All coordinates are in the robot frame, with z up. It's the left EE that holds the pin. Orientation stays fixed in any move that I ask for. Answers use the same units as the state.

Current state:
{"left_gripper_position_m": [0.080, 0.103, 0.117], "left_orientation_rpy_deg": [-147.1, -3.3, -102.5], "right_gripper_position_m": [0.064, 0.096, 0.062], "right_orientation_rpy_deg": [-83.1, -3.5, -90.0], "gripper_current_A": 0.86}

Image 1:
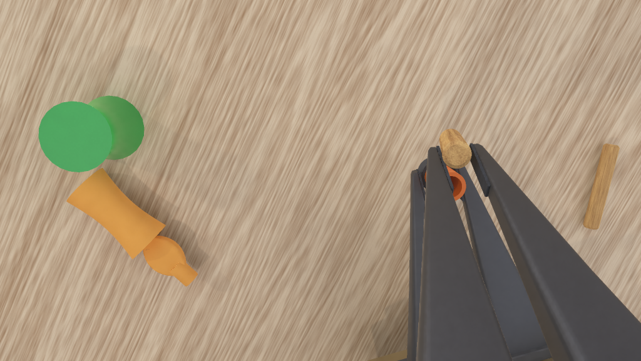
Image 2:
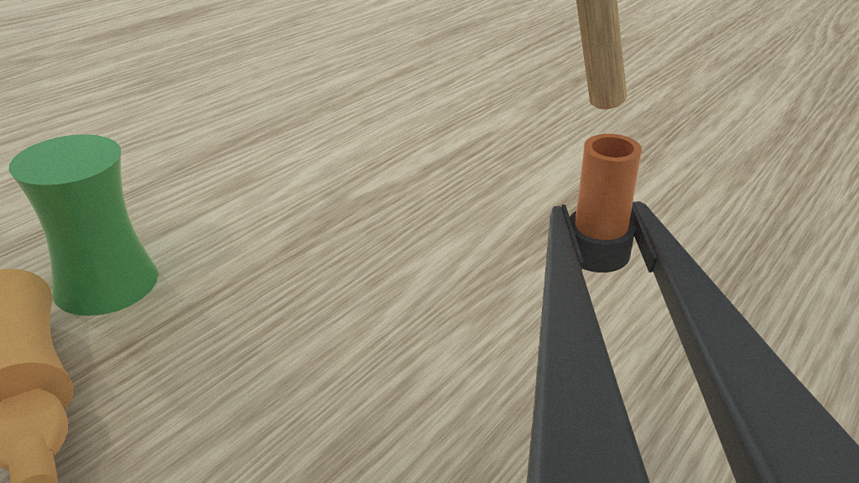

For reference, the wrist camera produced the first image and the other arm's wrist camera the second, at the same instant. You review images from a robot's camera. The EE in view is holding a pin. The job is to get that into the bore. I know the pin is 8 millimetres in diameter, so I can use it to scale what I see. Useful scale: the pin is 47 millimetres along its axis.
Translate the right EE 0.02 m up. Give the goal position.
[0.064, 0.096, 0.082]

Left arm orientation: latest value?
[-147.1, -3.3, -102.5]
